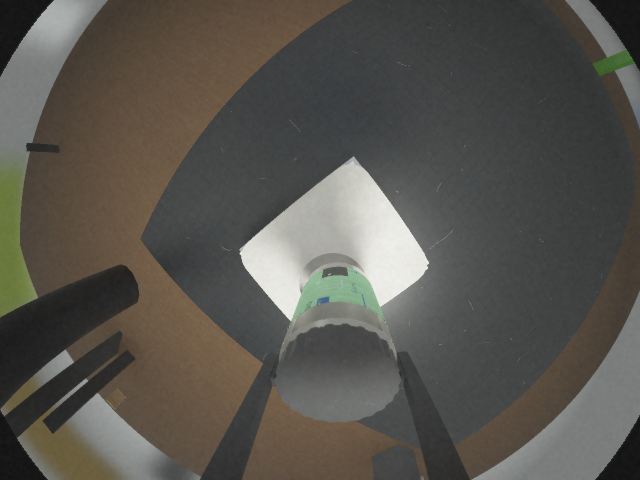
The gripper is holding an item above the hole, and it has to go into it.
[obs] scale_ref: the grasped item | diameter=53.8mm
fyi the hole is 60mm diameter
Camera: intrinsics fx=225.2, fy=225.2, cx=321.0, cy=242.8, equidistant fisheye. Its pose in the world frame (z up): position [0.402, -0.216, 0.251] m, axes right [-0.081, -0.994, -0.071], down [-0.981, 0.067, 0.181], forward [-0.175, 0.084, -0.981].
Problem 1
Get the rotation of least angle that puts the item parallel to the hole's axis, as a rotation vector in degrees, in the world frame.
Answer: [0, 1, 0]

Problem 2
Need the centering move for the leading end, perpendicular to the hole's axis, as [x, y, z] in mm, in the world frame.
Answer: [-1.9, 4.5, 0.0]

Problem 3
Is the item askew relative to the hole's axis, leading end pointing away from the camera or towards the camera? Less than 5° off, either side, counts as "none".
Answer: none

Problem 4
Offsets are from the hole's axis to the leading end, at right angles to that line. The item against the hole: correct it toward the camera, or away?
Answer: away
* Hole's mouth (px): (333, 286)
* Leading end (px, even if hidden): (337, 294)
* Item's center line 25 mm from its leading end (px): (338, 310)
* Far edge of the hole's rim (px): (332, 316)
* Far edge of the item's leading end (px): (336, 322)
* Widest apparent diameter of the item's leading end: 64 px
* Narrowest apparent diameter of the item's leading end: 58 px
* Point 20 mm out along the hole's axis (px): (332, 295)
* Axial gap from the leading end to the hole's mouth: 24 mm
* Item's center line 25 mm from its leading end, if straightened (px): (337, 309)
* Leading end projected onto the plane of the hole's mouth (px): (338, 283)
